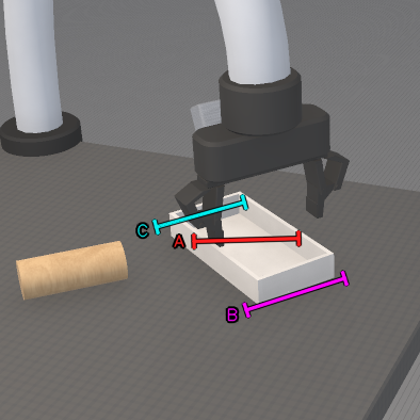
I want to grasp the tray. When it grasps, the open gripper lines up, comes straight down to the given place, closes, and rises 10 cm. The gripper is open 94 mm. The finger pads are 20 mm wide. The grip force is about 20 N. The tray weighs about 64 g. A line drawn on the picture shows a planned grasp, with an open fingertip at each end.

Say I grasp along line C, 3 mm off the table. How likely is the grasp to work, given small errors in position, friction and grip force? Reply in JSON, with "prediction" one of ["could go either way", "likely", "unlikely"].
{"prediction": "unlikely"}
